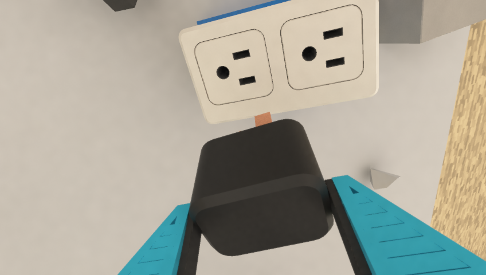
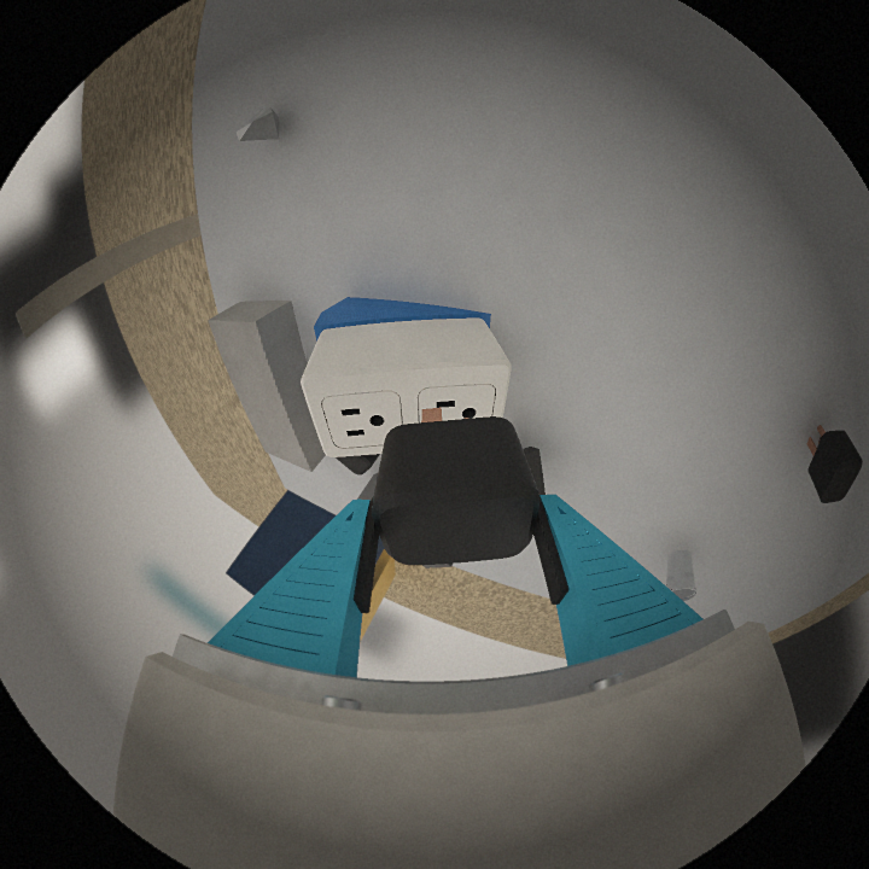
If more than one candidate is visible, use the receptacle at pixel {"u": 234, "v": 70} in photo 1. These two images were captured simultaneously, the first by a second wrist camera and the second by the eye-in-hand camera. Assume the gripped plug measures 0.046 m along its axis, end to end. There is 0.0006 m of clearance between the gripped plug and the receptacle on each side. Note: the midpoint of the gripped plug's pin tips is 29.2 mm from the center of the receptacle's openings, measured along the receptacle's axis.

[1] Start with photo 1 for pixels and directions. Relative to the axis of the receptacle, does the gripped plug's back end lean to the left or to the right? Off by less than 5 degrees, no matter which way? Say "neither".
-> Right

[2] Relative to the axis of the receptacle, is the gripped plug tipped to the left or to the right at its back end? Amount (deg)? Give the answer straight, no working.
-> 10 degrees right

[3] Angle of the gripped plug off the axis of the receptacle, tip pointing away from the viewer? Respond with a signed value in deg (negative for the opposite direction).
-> -4

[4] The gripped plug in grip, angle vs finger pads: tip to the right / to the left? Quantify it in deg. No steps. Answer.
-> 0 degrees

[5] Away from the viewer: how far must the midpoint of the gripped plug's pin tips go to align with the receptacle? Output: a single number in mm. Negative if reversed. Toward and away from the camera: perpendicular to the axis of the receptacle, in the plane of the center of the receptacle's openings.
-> -12.9

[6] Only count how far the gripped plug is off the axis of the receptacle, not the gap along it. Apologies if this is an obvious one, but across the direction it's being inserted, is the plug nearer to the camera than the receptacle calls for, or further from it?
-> further

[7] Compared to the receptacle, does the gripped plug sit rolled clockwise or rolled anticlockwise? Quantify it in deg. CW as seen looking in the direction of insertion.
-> 5 degrees anticlockwise
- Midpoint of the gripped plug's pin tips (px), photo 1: (255, 130)
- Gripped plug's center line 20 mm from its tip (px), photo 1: (257, 162)
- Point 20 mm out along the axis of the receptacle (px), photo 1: (226, 80)
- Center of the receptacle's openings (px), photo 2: (456, 414)
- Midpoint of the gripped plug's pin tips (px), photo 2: (448, 424)
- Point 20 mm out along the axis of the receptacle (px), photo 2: (464, 445)
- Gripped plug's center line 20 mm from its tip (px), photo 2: (452, 462)
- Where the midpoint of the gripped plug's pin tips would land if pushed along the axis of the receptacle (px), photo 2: (438, 377)
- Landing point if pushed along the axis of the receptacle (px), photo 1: (259, 106)
